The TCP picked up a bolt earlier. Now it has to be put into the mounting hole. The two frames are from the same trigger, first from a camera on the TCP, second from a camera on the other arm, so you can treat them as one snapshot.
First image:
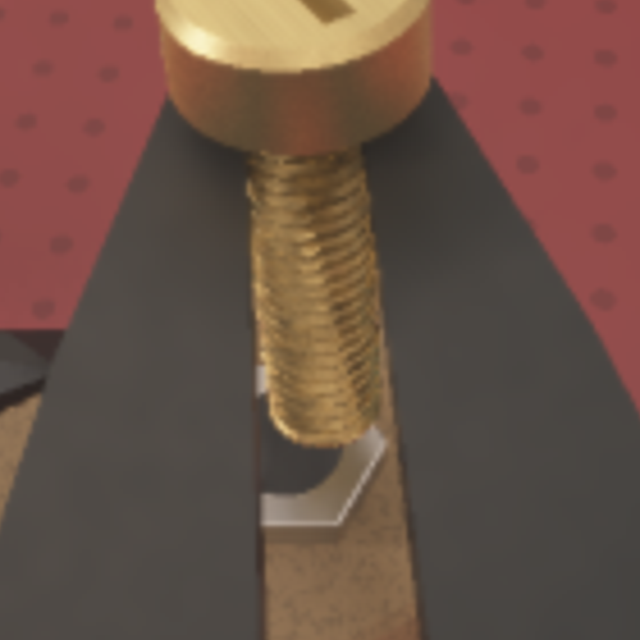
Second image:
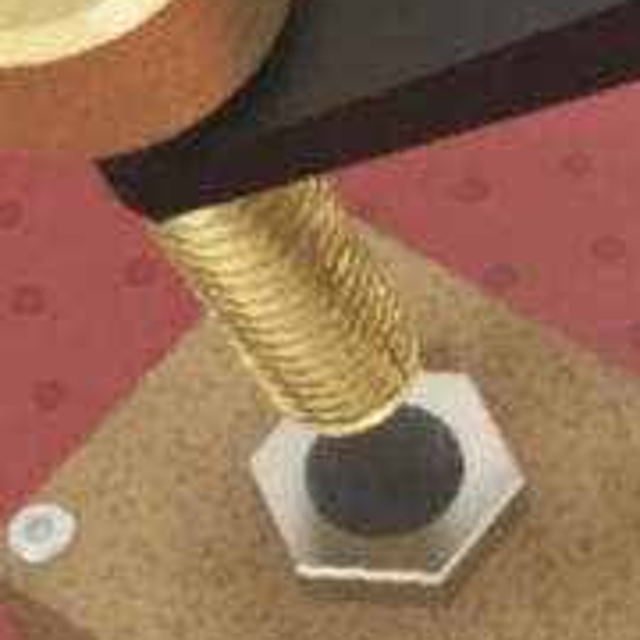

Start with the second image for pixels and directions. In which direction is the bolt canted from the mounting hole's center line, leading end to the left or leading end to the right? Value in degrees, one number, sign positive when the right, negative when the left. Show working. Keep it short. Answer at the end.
Leading end at (344, 368)
50 mm back along its center line: (154, 69)
If it were straight, that would be at (252, 17)
The difference has a component of 107.4 px to the left
At about 12.46 px/mm, that's 107.4 / 12.46 = 8.6 mm
Its back end leans asin(8.6 / 50) = 10° that way, so its leading end points to the right
Answer: 10

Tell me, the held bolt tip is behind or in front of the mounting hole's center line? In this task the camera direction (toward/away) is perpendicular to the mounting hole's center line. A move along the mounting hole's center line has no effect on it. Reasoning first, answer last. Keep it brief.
The second image: leading end at (344, 368), mounting hole at (384, 469)
The first image: leading end at (325, 403), mounting hole at (285, 441)
Let g be the gap along the axis, d the offset away from the second image's camera, and s the offset to the right in the second image
s ≈ -1.3 mm
In the second image it looks 10.6 mm out along the axis: 0.55 g + 0.84 d = 10.6
In the first image it looks 6.1 mm across the axis (right is positive): 0.96 d - 0.27 s = 6.1
Solving: g = 10.1 mm, d = 6.0 mm
Answer: behind

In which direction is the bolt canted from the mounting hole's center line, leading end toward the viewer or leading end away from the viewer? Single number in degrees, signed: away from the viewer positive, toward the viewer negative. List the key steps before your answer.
If it were straight, the bolt would be seen about 36° from end-on
It's seen about 34° from end-on
Its back end leans 36 - 34 = 2° toward the viewer, so its leading end points away from the viewer
Answer: 2
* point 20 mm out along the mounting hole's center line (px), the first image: (277, 370)
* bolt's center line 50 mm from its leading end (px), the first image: (303, 132)
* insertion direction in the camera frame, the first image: [0.10, 0.67, 0.74]
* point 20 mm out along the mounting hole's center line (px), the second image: (356, 357)
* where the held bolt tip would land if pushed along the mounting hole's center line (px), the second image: (359, 425)
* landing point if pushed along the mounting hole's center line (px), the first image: (327, 439)
